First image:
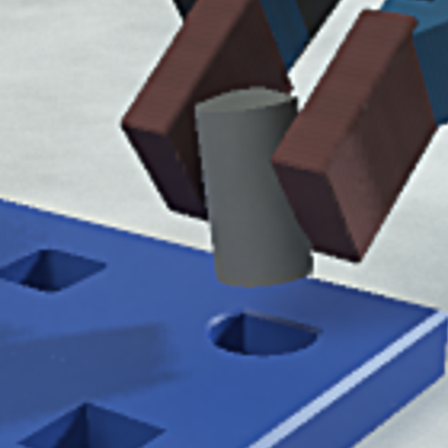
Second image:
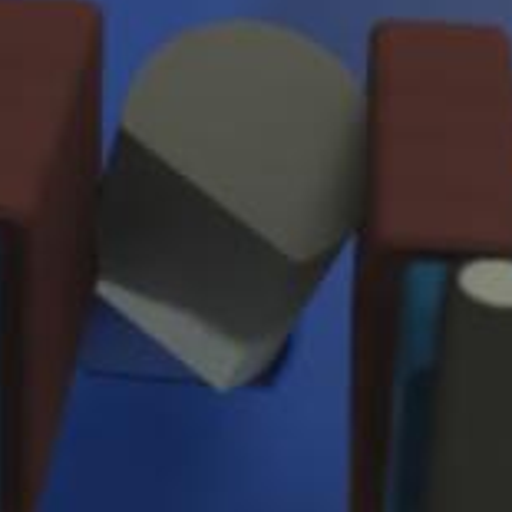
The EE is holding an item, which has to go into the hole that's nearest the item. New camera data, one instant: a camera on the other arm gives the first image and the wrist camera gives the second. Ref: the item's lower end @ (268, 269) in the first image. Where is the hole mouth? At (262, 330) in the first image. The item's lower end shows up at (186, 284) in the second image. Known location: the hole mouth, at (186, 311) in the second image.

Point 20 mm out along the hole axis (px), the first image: (264, 225)
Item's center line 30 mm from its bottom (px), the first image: (249, 99)
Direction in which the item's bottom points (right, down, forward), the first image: [0.15, 0.88, 0.45]
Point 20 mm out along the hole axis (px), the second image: (187, 224)
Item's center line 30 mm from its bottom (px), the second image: (252, 139)
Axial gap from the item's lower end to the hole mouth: 11.2 mm
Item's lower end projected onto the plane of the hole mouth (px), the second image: (186, 330)
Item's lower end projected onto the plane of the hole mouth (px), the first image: (267, 326)
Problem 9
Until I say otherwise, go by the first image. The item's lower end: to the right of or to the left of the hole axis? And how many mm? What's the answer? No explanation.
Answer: Right, 0.8 mm
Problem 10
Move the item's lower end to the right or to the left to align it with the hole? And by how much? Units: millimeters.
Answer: Left, 0.8 mm
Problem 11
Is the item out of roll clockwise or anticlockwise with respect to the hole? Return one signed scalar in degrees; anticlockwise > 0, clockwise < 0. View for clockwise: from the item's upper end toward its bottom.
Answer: -32
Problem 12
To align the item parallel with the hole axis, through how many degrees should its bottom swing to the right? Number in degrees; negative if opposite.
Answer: -7
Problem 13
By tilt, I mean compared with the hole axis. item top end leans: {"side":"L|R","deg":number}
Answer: {"side":"L","deg":7}
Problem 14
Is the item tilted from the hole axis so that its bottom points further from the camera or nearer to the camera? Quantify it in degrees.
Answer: Nearer, 5°
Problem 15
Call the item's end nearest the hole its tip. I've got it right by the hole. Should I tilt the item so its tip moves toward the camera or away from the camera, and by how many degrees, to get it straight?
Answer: Tip away from the camera, 5°
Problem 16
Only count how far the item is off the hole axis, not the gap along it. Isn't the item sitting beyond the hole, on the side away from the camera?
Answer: Yes
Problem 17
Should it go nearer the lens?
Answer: Yes
